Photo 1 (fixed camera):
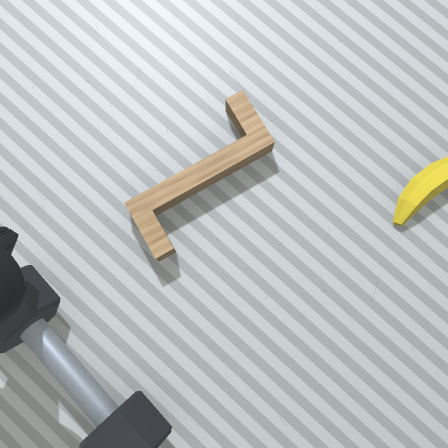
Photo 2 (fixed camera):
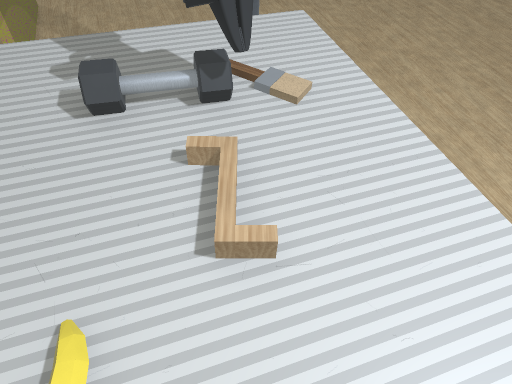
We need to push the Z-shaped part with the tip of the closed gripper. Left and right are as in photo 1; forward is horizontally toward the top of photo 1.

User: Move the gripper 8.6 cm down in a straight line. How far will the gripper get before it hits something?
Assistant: About 6.1 cm
